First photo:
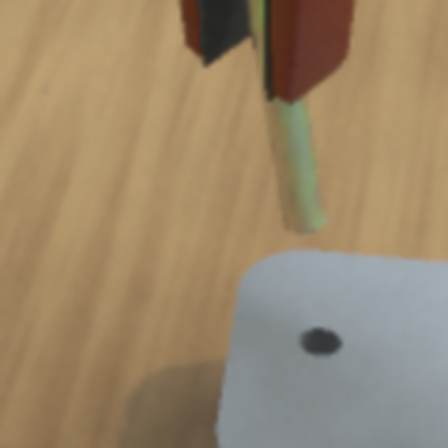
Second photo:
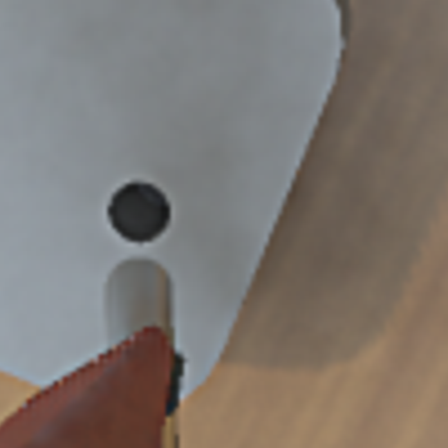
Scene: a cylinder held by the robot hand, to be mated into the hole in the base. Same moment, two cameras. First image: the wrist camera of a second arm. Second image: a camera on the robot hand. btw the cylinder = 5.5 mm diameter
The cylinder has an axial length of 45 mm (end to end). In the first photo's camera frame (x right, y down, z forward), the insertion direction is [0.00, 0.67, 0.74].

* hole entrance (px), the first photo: (320,342)
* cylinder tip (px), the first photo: (306,226)
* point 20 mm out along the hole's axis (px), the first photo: (334,221)
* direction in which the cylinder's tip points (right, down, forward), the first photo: [0.21, 0.81, 0.55]
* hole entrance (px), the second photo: (139,212)
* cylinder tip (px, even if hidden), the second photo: (138,283)
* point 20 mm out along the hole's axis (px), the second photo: (100,261)
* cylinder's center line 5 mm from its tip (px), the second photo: (139,313)
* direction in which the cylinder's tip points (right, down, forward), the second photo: [-0.09, -0.51, 0.86]
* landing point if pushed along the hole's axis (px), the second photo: (169,237)
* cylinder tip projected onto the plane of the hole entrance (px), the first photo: (295,334)

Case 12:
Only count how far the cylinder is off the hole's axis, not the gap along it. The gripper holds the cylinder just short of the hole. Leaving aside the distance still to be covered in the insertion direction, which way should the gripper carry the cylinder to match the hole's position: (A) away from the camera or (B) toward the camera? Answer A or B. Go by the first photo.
B

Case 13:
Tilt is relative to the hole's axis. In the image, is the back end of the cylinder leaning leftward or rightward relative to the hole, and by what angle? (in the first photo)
Leftward, 14°

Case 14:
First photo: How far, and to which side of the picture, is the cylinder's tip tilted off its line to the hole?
14° to the right

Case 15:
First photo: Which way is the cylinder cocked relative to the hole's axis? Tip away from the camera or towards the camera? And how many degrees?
12° towards

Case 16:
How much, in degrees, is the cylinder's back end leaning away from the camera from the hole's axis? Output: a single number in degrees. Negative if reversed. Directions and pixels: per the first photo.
+12

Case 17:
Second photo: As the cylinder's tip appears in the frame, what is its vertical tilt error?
Tip tilted up

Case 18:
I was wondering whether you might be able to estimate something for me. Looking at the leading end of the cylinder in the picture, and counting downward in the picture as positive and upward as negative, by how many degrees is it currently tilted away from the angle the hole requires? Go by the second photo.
-16°

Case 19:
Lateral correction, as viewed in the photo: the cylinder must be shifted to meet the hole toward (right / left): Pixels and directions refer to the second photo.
Left

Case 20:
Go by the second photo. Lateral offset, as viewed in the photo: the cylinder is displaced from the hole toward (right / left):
Right
